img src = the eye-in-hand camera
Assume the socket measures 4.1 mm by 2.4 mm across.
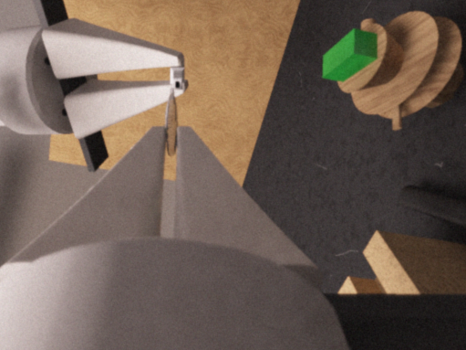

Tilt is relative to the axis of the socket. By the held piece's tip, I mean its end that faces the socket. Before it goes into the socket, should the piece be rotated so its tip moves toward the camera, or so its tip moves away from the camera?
It should be rotated so its tip moves toward the camera.
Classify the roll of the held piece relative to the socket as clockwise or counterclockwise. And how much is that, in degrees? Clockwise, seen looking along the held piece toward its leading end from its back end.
Hard to tell from this view: somewhere between 1° counterclockwise and 38° counterclockwise. I'd look again from closer, or from another side.
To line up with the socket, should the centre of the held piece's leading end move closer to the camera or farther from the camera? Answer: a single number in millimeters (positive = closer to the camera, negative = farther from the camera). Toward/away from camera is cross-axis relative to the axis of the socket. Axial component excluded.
3
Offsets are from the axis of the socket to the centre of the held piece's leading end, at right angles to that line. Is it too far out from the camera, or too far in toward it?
Too far out from the camera, 3 mm.
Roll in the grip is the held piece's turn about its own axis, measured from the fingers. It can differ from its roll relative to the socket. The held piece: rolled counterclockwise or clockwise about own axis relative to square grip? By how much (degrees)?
Unclear from this view: probably between 3° clockwise and 34° counterclockwise. I'd look again from closer, or from another side.
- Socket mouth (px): (177, 84)
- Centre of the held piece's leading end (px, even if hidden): (172, 90)
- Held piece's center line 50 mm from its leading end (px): (171, 123)
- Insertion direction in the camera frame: [-0.01, -0.50, 0.87]
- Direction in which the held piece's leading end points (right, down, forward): [-0.03, -0.39, 0.92]
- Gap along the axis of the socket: 1 mm
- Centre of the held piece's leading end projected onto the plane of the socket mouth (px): (172, 89)
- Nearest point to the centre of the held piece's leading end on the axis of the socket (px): (177, 85)
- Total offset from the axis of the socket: 4 mm
